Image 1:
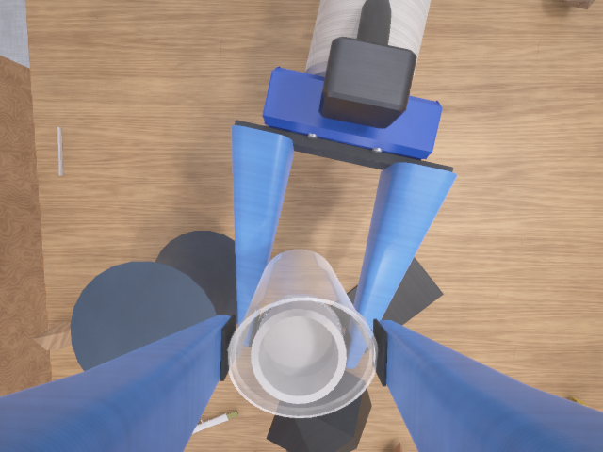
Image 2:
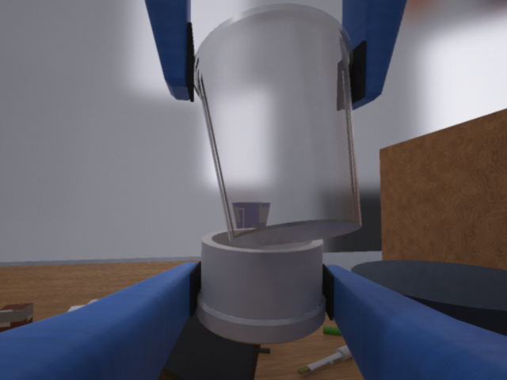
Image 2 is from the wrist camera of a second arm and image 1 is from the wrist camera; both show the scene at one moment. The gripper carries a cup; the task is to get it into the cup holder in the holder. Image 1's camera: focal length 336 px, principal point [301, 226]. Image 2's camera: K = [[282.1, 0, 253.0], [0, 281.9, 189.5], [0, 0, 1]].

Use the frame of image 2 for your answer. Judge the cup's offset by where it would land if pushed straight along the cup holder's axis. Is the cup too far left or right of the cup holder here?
right

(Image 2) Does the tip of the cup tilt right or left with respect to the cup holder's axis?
right

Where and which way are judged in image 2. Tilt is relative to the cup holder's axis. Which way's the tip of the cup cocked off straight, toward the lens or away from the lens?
Toward

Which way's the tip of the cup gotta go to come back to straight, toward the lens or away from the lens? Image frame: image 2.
Away

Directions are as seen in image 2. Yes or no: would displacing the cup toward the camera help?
No

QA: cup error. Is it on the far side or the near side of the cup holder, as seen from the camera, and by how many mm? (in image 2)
Near side, 37.0 mm
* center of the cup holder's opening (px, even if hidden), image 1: [298, 356]
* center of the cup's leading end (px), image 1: [298, 282]
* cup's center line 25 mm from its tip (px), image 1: [300, 313]
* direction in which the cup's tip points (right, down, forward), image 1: [-0.04, -0.35, 0.93]
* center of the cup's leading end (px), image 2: [294, 236]
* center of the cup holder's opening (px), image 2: [261, 237]
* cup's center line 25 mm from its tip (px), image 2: [281, 150]
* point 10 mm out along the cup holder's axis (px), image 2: [262, 212]
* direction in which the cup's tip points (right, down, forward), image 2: [0.10, 0.95, -0.30]
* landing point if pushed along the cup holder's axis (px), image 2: [293, 265]
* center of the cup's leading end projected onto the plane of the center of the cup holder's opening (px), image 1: [298, 279]

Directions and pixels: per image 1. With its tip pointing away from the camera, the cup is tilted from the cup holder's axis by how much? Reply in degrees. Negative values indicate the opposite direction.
-20
